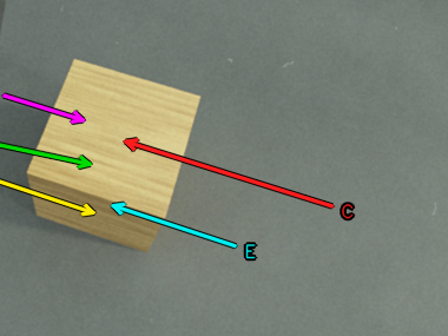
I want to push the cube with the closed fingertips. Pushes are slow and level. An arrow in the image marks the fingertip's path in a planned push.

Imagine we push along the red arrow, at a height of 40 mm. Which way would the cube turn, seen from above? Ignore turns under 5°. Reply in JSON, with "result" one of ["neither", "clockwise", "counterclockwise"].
{"result": "neither"}
